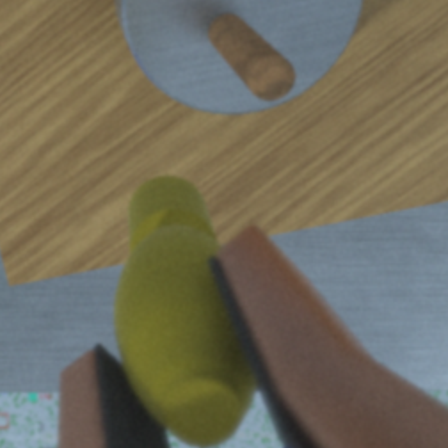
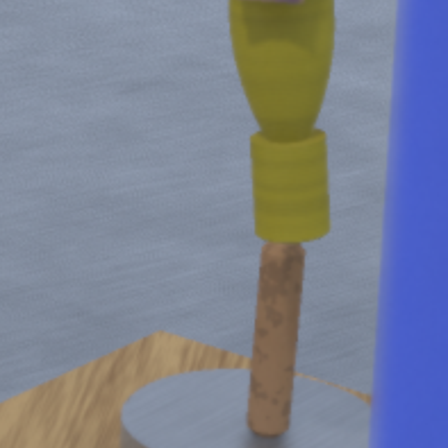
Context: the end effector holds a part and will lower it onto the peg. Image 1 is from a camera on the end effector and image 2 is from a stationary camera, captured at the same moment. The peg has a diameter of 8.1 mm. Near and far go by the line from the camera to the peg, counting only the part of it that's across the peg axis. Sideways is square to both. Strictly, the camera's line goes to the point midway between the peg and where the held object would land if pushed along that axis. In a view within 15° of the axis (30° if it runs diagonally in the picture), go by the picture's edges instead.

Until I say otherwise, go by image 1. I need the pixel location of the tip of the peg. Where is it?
(274, 81)
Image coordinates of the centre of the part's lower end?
(167, 211)
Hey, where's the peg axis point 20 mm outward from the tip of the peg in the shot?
(310, 119)
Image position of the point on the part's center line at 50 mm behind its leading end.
(194, 368)
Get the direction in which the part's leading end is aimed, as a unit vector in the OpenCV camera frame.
[0.11, -0.26, 0.96]
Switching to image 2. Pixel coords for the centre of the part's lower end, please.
(292, 231)
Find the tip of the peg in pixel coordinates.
(284, 242)
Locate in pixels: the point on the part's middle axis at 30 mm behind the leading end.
(284, 60)
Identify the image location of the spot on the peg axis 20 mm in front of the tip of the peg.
(293, 136)
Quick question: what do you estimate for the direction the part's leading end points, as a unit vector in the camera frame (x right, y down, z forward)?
[0.06, 0.93, 0.37]
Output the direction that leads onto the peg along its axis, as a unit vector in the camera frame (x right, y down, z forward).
[-0.08, 0.92, 0.38]
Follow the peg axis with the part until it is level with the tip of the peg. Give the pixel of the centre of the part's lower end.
(287, 292)
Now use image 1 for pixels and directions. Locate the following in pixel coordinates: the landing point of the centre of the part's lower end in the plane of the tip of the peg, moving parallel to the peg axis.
(157, 185)
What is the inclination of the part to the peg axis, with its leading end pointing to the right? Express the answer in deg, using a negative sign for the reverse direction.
2
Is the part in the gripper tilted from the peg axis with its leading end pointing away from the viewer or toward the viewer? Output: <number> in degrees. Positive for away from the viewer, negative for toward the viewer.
8
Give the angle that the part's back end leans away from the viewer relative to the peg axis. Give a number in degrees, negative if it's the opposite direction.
-8
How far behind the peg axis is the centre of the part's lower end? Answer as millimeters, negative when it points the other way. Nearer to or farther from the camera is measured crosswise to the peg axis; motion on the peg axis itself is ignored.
6.2
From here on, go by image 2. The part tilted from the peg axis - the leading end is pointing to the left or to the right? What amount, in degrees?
right, 8 deg
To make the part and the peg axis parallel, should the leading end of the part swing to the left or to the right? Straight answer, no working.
left
